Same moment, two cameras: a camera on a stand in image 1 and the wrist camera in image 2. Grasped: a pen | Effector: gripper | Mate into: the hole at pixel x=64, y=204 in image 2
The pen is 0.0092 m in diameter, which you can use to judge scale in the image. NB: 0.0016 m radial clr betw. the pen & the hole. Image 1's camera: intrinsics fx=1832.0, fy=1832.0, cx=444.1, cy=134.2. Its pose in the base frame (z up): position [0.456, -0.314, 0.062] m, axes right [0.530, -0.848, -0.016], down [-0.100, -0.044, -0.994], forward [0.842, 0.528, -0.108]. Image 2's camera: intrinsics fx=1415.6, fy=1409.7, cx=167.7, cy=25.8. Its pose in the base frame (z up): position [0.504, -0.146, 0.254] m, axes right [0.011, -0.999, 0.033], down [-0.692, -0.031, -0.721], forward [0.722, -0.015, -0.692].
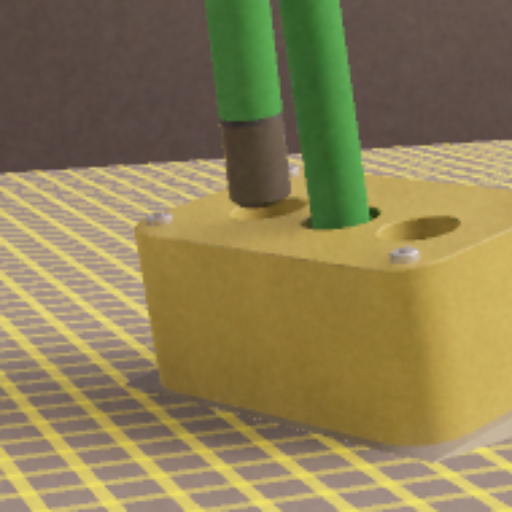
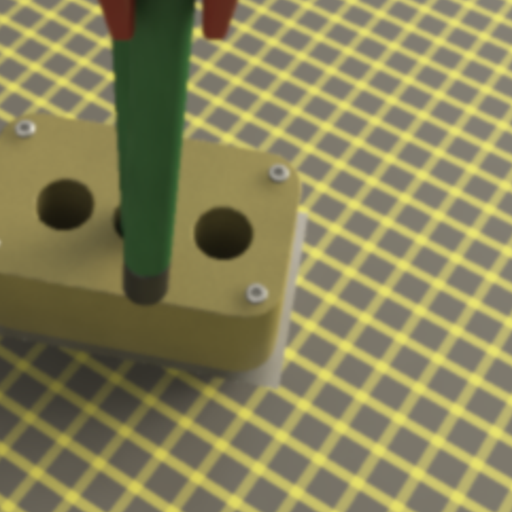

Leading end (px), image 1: (261, 201)
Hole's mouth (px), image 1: (268, 208)
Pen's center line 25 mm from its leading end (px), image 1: (241, 35)
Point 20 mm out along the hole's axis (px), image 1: (250, 90)
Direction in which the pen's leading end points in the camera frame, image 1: [0.09, 0.96, 0.25]
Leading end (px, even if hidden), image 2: (145, 286)
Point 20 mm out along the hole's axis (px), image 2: (58, 154)
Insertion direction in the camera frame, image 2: [0.00, 0.60, 0.80]
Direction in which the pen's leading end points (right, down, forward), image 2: [-0.04, 0.60, 0.80]
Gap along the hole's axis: 9 mm
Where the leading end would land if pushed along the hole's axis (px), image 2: (145, 306)
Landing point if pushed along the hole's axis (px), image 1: (270, 258)
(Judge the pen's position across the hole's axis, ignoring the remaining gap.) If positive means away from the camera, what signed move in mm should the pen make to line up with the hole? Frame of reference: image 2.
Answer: +25 mm
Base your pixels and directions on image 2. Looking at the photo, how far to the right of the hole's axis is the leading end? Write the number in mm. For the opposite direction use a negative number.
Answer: 15
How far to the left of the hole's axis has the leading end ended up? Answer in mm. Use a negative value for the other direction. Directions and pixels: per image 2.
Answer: -15
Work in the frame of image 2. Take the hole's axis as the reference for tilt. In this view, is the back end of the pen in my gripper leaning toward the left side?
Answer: No
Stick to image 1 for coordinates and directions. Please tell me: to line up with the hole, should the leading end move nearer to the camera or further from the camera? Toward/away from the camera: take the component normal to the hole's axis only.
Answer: Further
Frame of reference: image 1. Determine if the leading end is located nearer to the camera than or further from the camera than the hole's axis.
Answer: Nearer
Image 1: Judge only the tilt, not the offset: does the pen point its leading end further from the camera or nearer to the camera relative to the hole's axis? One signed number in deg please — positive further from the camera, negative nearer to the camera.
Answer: 1
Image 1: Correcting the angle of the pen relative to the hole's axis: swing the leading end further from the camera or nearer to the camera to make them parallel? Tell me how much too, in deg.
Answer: Nearer, 1°
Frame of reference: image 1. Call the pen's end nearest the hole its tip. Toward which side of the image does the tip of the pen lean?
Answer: Left
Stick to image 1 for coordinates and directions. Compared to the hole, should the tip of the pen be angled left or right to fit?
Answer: Right.
